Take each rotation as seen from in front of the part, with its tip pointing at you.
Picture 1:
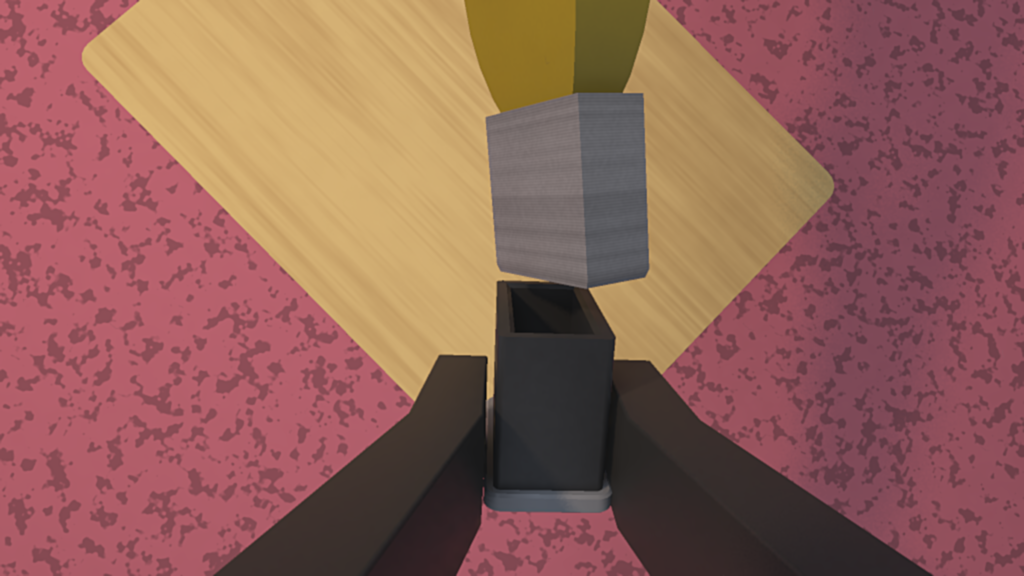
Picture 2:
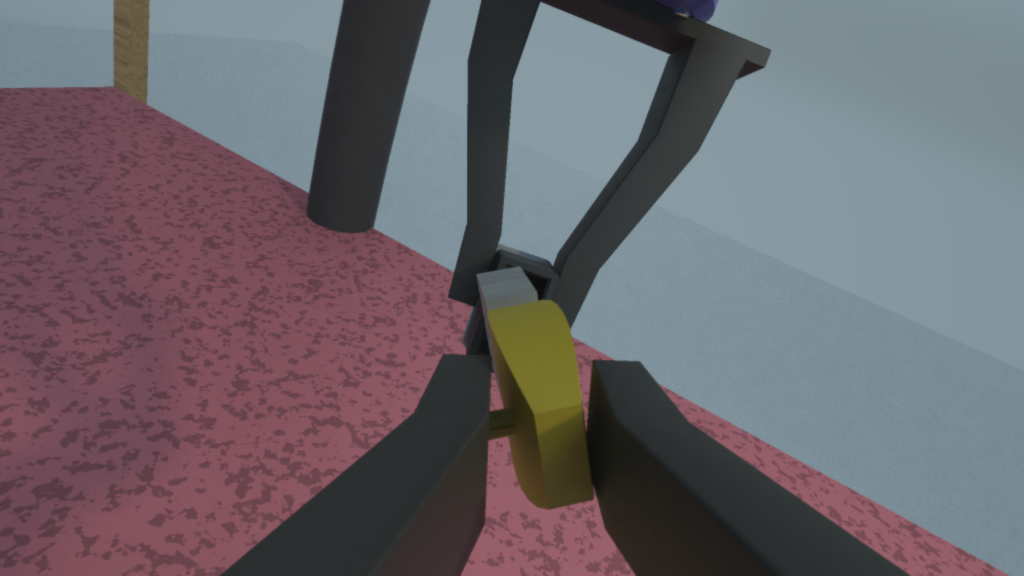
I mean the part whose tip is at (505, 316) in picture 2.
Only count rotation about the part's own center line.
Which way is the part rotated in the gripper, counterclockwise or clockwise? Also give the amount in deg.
Clockwise, 11°
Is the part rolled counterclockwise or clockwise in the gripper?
Clockwise
